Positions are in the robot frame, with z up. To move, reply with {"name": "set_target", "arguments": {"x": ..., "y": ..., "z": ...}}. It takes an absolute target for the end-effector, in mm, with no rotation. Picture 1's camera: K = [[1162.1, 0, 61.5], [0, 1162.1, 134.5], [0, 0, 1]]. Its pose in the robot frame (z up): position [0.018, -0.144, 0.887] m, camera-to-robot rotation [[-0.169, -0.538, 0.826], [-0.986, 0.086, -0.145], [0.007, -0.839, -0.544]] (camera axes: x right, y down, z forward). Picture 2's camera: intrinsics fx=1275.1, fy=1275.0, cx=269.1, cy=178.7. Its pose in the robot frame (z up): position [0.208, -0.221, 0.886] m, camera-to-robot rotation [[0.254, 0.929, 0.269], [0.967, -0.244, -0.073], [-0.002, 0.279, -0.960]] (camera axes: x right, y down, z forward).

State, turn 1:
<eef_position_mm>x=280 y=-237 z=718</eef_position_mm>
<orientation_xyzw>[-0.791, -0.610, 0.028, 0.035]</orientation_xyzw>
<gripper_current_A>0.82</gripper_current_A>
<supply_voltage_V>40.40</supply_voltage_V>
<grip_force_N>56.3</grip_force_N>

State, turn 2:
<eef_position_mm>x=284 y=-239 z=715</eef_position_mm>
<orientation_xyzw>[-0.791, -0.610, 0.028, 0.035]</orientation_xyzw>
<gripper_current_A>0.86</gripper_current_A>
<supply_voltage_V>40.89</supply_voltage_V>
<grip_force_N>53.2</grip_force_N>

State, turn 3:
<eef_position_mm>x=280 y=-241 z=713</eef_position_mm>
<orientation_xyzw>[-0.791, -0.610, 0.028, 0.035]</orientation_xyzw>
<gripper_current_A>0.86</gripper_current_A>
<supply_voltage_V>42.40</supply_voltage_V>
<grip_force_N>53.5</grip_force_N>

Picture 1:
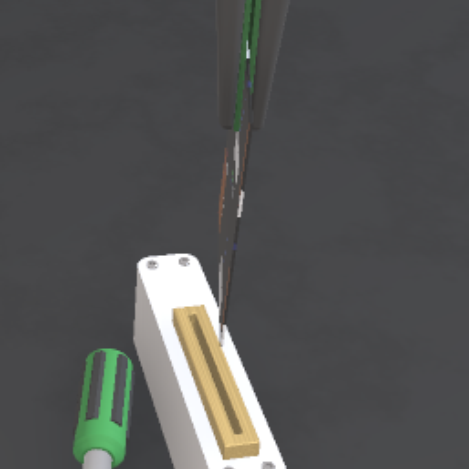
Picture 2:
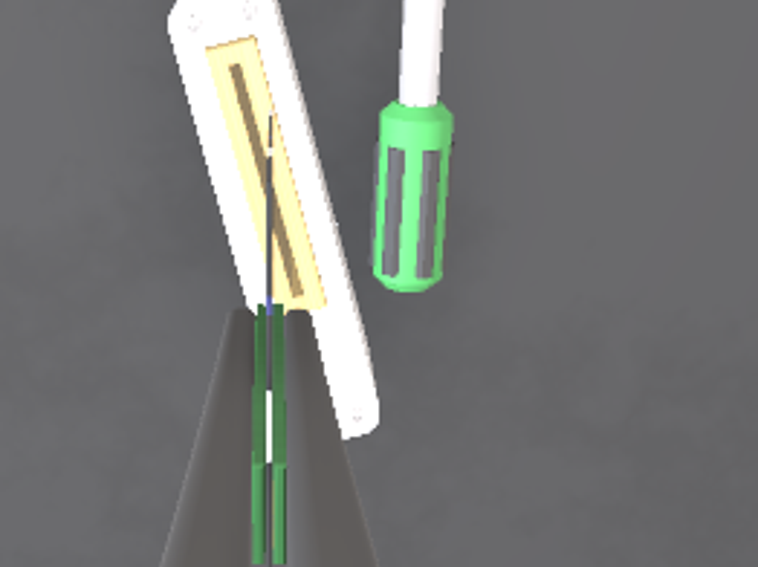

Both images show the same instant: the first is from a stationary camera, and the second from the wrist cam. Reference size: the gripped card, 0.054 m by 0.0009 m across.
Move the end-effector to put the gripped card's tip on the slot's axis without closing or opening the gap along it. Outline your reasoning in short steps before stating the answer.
Now at x=280 y=-241 z=713
Move by x=-2 y=0 z=0
x: 280 - 2 = 278
y: -241 + 0 = -241
z: 713 + 0 = 713
Final answer: {"name": "set_target", "arguments": {"x": 278, "y": -241, "z": 713}}
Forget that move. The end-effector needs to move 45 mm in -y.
{"name": "set_target", "arguments": {"x": 280, "y": -286, "z": 713}}
